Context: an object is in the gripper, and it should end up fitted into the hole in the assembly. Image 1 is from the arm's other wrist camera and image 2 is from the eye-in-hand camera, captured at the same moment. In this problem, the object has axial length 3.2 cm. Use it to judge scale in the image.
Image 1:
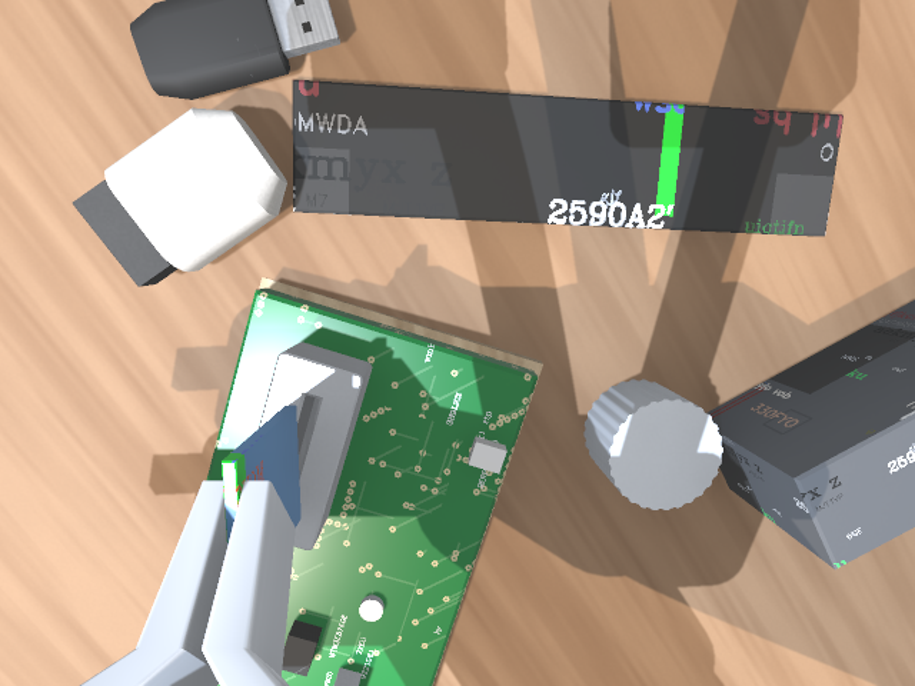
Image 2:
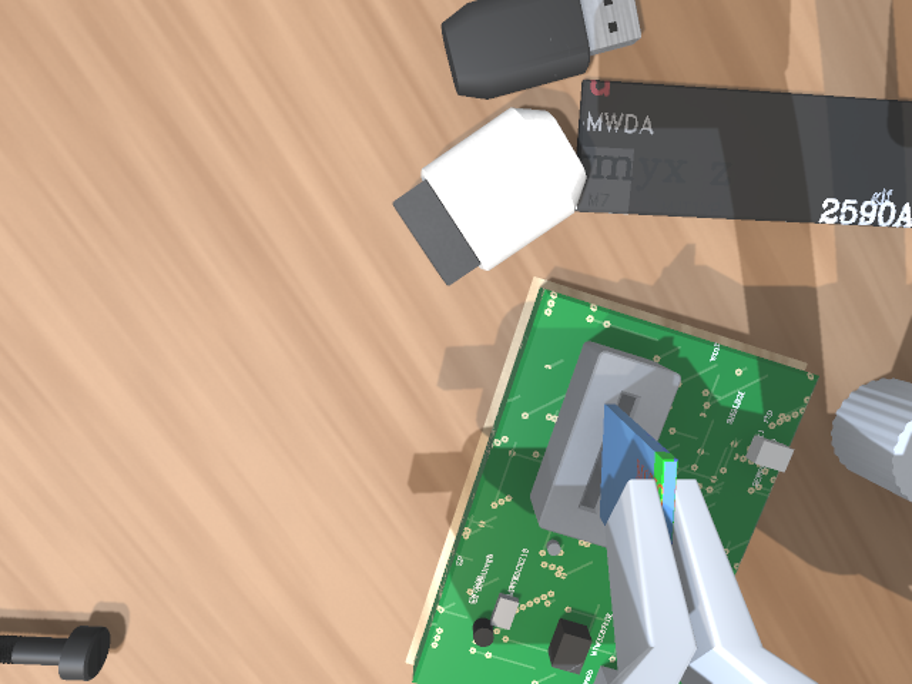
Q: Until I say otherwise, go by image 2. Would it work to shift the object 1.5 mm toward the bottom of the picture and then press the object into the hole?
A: No. That move goes the wrong way. Roll the object 17° clockwise, as seen from its back end. Move the object 1.5 mm toward the top of the picture. Then slide it straight in.
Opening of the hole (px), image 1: (295, 454)
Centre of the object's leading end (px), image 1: (293, 462)
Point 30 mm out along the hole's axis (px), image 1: (241, 523)
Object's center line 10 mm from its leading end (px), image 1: (278, 481)
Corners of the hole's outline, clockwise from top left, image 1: (304, 395), (319, 399), (287, 512), (273, 508)
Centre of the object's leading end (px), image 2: (606, 460)
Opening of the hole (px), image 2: (609, 453)
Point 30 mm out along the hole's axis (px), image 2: (664, 521)
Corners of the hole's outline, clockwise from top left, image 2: (623, 394), (637, 398), (595, 510), (581, 506)
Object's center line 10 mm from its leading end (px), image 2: (621, 479)
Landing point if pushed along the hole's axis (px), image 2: (606, 460)
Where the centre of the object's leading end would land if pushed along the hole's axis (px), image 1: (294, 461)
